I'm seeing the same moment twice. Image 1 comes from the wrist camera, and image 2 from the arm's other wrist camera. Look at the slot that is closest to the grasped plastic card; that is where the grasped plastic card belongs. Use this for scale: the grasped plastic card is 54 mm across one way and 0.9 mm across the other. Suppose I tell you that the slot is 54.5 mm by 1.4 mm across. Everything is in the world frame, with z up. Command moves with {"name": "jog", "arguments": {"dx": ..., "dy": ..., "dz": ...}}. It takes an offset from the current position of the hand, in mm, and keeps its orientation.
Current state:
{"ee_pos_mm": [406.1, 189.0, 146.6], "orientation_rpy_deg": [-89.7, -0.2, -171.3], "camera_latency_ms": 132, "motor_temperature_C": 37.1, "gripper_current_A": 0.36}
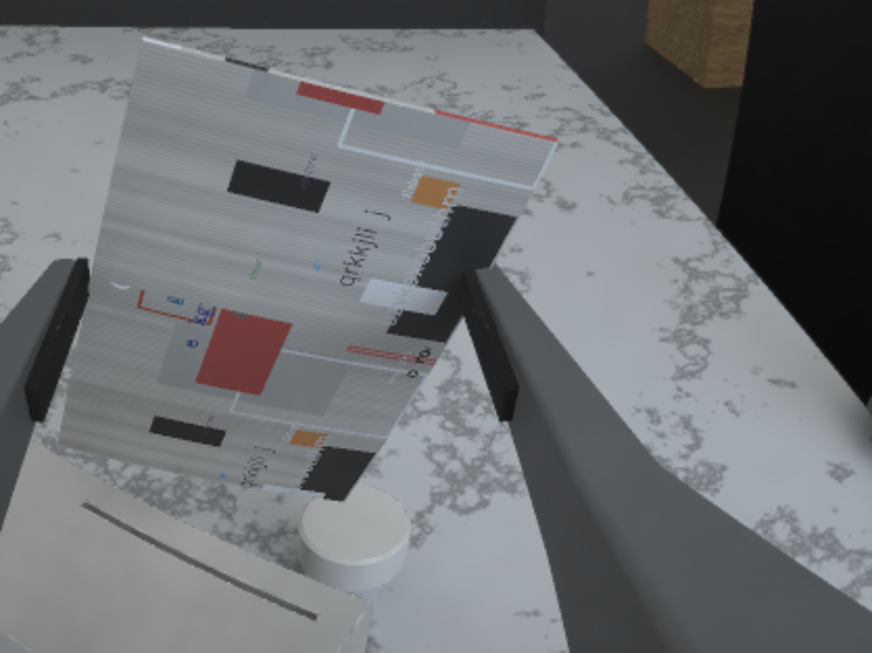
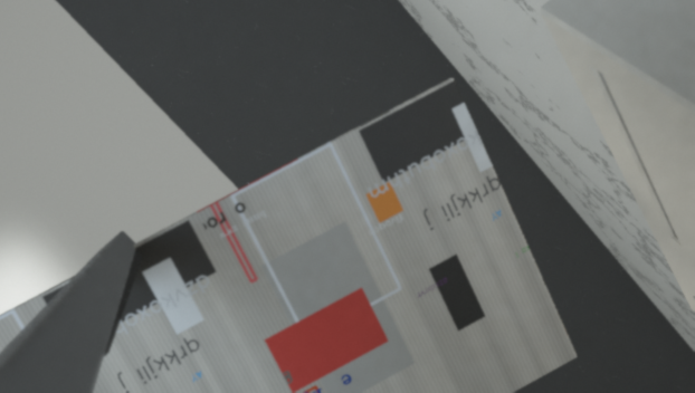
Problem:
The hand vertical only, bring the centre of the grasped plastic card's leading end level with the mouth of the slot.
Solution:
{"name": "jog", "arguments": {"dx": 0.0, "dy": 0.0, "dz": -19.3}}
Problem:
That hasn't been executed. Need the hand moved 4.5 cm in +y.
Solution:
{"name": "jog", "arguments": {"dx": 0.0, "dy": 45.0, "dz": 0.0}}
